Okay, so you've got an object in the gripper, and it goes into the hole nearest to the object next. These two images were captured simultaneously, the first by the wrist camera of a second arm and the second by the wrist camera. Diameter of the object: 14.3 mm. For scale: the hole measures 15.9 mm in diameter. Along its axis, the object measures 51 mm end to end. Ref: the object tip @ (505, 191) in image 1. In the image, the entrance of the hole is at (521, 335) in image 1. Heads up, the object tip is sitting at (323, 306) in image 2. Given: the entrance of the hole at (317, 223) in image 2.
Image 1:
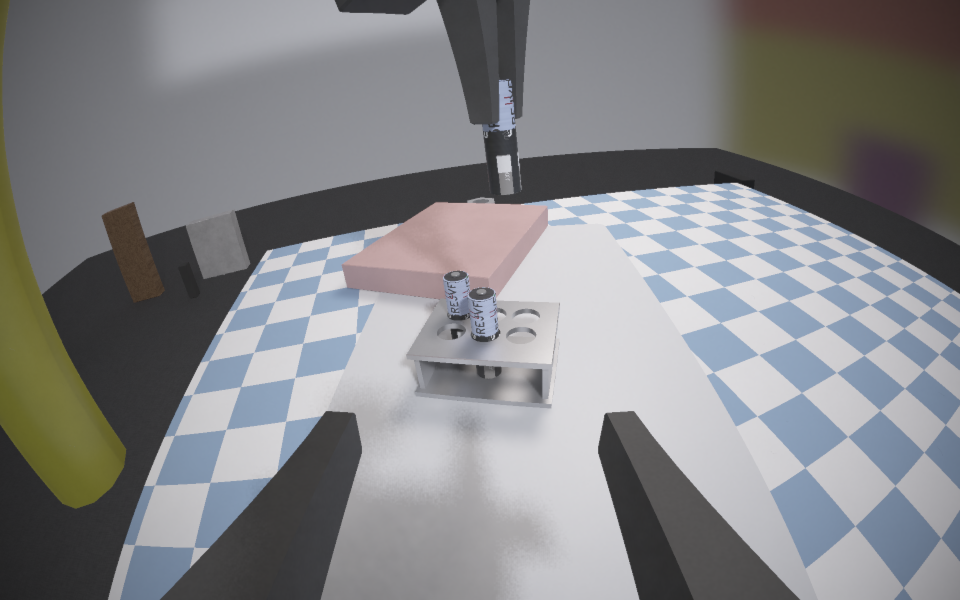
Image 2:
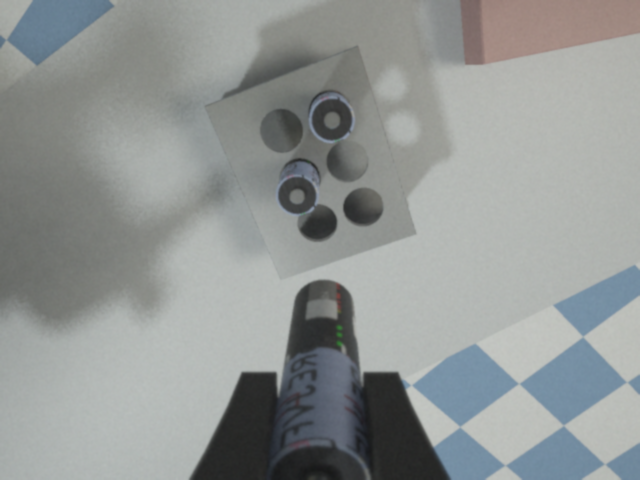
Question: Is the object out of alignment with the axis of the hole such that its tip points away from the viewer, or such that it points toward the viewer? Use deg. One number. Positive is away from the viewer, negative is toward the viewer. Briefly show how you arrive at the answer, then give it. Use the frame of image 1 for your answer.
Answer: If it were straight, the object would be seen about 75° from end-on
It's seen about 75° from end-on
Its tail end leans 75 - 75 = 0°
Answer: 0
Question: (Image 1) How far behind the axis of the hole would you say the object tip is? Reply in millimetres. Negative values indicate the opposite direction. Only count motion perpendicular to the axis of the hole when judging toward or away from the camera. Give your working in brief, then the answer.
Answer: Image 1: tip at (505, 191), hole at (521, 335)
Image 2: tip at (323, 306), hole at (317, 223)
Let g be the gap along the axis, d the offset away from image 1's camera, and s the offset to the right in image 1
s ≈ -3.2 mm
In image 1 it looks 64.2 mm out along the axis: 0.82 g + 0.57 d + 0.01 s = 64.2
In image 2 it looks 1.8 mm across the axis (right is positive): 0.85 d + 0.52 s = 1.8
Solving: g = 75.5 mm, d = 4.1 mm
Answer: 4.1
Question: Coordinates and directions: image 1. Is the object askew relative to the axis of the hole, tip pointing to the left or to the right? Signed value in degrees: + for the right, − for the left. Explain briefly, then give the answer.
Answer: Tip at (505, 191)
20 mm back along its center line: (501, 148)
If it were straight, that would be at (502, 147)
The difference has a component of 1.2 px to the left
At about 2.3 px/mm, that's 1.2 / 2.3 = 0.5 mm
Its tail end leans asin(0.5 / 20) = 1° that way, so its tip points to the right
Answer: 1
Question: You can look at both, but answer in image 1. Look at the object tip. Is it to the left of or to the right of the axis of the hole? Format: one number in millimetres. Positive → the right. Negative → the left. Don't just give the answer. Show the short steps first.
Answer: Tip at (505, 191), hole at (521, 335)
Gap along the axis ≈ 75.2 mm
Pushed straight in, it lands at (514, 331)
Its miss has a component of 6.0 px to the left
Scale that way ≈ 1.9 px/mm
Offset = 6.0 / 1.9 = 3.2 mm
Answer: -3.2
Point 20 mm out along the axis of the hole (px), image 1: (519, 301)
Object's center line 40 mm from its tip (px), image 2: (319, 429)
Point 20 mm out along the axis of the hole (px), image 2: (317, 241)
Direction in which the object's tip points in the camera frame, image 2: [0.02, -0.34, 0.94]
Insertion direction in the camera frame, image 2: [0.00, -0.35, 0.94]
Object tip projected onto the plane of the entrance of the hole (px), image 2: (322, 211)
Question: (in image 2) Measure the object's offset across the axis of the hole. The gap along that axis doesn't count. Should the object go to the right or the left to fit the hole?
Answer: It should go to the left.
